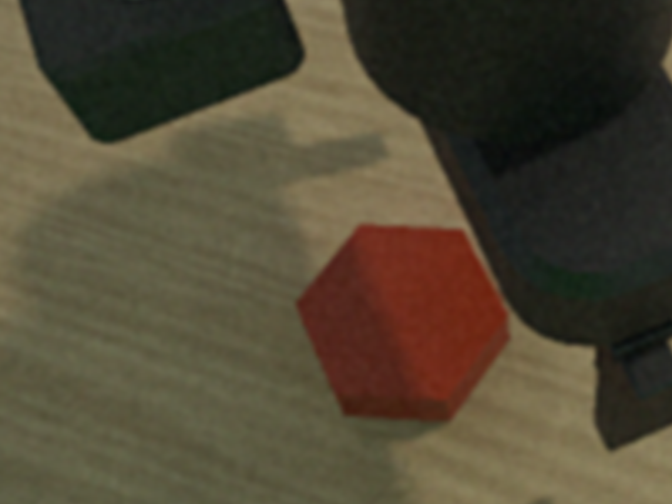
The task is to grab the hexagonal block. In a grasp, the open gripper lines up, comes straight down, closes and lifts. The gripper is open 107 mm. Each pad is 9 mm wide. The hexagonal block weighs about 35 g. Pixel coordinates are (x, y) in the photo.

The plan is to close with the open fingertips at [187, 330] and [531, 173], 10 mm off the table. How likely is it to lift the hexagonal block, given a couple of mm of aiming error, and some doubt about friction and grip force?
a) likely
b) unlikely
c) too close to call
b
